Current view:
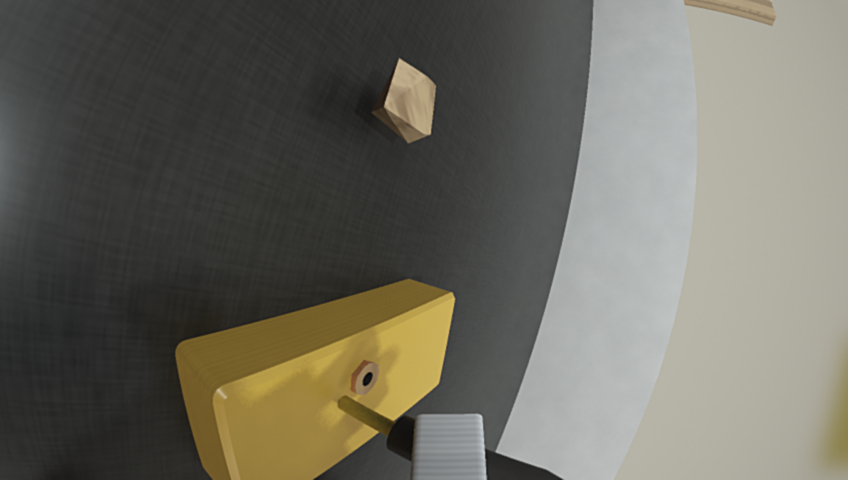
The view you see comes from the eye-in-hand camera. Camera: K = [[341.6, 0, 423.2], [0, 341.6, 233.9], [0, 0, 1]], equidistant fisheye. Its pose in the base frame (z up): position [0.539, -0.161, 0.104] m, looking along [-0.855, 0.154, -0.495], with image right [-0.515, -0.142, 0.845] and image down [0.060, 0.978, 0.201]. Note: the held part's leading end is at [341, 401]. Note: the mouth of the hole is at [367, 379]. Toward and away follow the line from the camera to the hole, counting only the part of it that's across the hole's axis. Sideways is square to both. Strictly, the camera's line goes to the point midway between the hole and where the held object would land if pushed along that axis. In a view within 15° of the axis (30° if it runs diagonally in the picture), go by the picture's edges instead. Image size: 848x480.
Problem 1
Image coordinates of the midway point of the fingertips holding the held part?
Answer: [448, 447]
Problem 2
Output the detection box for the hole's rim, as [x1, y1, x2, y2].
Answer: [362, 371, 372, 386]
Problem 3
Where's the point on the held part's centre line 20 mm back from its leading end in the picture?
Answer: [406, 436]
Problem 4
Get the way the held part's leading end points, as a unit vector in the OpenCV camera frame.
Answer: [-0.84, -0.15, 0.52]
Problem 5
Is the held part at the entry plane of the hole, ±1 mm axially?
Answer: yes
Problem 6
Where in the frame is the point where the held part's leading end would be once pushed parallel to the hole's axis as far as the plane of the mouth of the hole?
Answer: [340, 400]
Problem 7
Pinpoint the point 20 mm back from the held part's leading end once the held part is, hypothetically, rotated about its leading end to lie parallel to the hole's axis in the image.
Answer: [406, 438]
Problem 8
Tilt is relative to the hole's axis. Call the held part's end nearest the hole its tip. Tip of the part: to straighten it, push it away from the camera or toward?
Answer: Toward
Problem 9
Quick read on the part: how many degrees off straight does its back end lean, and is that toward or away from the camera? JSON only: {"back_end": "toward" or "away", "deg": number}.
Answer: {"back_end": "toward", "deg": 3}
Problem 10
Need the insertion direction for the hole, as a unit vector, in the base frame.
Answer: [0.00, 0.00, -1.00]
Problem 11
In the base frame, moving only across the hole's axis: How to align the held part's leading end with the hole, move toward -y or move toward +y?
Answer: -y
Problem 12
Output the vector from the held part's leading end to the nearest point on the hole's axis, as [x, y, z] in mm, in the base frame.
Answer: [-10.4, -2.3, 0.0]
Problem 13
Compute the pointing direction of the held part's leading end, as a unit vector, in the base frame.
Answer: [-0.02, 0.05, -1.00]
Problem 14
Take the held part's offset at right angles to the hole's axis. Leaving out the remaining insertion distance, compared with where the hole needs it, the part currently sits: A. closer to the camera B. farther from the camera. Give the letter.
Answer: A
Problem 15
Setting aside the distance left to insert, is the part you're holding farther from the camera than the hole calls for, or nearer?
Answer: Nearer
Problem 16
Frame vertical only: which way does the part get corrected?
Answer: Toward the top
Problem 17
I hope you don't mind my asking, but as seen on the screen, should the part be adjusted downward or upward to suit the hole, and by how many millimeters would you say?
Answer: Upward, 9 mm
